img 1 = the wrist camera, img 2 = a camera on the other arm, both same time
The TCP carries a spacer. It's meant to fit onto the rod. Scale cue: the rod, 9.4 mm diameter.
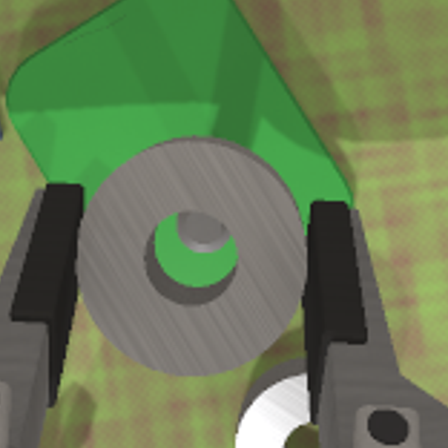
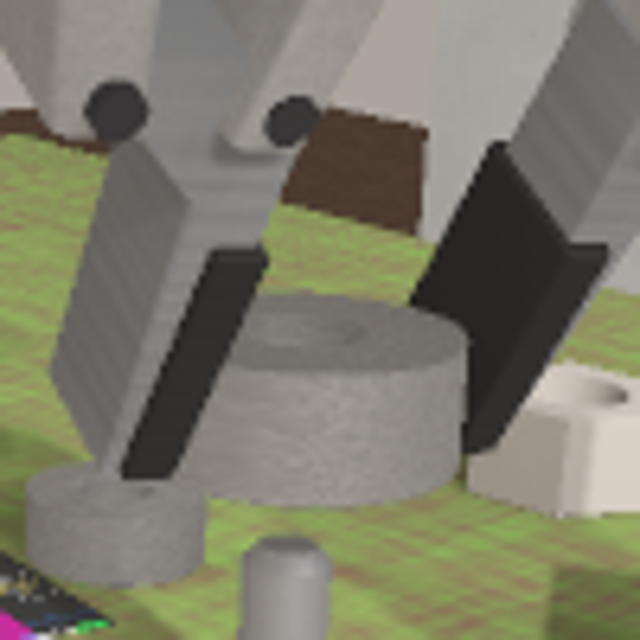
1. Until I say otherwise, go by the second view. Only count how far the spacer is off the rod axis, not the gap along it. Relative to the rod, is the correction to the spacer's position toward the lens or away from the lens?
Away from the lens
